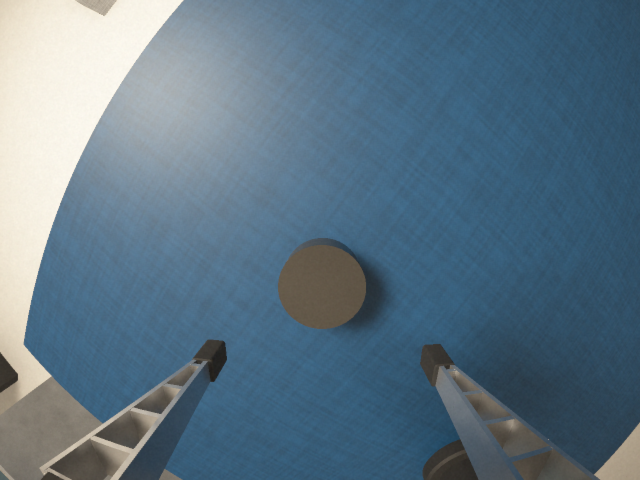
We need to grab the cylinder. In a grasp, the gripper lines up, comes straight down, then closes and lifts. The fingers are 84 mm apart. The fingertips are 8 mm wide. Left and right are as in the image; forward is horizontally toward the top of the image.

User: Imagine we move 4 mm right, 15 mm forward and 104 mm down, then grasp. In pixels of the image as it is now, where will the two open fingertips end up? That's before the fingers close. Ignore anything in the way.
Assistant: [272, 264] and [388, 266]

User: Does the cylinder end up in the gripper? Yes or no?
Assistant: Yes

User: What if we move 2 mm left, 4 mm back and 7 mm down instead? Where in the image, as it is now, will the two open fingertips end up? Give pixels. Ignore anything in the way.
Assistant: [227, 351] and [411, 356]

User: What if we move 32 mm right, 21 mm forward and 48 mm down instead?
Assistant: [307, 278] and [454, 278]

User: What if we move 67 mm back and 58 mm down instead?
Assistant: [262, 395] and [386, 398]

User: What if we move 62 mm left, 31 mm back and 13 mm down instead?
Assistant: [137, 375] and [282, 395]

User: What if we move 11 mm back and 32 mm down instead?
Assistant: [246, 341] and [402, 344]

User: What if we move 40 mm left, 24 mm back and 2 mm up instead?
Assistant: [155, 386] and [326, 404]

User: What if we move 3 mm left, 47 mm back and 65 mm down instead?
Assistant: [257, 366] and [382, 369]
